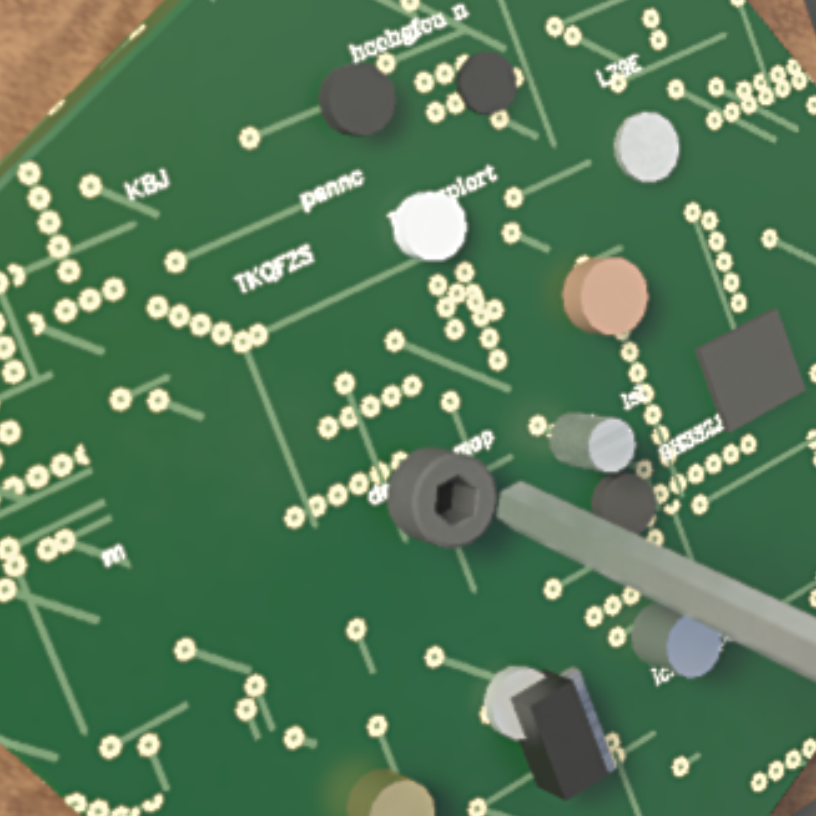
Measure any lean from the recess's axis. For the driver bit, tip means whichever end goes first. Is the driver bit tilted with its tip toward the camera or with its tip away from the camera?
It's tilted 5.1° with its tip toward the camera.
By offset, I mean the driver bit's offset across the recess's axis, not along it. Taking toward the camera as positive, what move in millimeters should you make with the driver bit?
-1.7 mm
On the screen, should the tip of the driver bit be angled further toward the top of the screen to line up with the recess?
No
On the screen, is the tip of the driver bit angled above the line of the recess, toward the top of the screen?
Yes
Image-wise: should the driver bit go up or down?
Down
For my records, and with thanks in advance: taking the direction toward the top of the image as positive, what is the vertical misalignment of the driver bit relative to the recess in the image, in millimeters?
+1.0 mm
